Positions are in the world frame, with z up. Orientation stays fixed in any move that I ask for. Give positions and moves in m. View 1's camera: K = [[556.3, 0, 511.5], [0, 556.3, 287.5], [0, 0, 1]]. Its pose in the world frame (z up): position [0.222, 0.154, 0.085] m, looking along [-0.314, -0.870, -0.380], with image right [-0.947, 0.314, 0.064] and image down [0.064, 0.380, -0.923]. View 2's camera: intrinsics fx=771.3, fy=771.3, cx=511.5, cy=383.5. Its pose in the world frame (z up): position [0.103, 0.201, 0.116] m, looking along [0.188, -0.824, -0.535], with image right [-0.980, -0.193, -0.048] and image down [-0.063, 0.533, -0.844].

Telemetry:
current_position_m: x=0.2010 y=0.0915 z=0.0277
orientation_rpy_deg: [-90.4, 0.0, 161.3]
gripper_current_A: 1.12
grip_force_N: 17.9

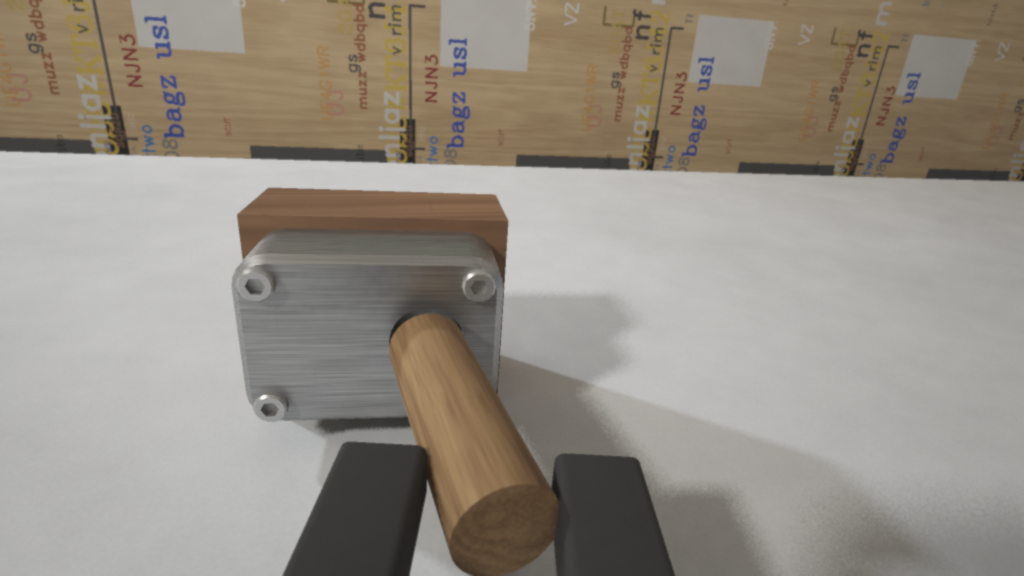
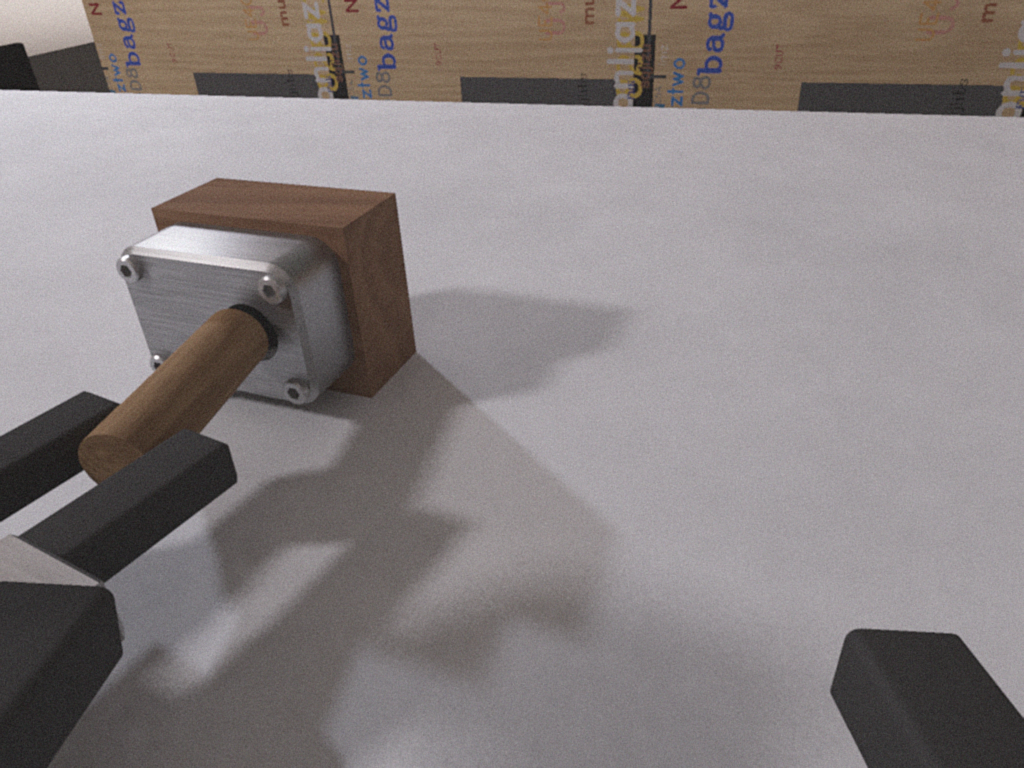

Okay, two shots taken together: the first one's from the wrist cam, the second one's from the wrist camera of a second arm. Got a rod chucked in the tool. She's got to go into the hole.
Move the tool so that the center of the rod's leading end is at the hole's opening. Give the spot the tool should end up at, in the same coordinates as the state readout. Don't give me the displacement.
x=0.2001 y=0.0871 z=0.0265
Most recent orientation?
[-90.4, 0.0, 161.3]
